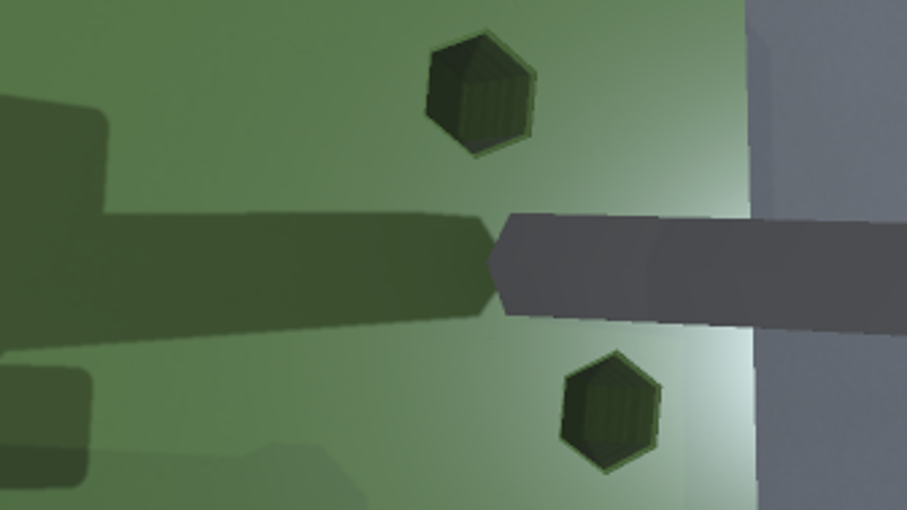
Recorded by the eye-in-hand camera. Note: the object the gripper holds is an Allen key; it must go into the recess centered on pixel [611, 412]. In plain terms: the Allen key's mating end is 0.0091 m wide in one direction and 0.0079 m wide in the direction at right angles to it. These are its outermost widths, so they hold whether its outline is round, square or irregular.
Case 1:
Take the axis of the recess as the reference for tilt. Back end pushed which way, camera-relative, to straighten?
Toward the camera.

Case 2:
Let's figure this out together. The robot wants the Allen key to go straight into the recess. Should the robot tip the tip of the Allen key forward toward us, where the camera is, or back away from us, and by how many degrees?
Back away from us, 19 degrees.

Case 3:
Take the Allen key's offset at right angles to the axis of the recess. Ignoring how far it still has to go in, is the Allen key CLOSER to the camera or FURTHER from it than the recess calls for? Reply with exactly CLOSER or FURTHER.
CLOSER

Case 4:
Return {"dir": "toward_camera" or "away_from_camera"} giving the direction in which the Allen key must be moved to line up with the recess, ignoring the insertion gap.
{"dir": "away_from_camera"}

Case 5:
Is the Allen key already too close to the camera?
Yes

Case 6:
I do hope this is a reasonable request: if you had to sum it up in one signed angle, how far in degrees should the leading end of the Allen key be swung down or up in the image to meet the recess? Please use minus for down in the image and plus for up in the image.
-2°

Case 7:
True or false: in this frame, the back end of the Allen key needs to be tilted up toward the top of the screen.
True

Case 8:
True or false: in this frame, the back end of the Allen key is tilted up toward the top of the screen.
False

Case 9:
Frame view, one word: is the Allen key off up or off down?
up
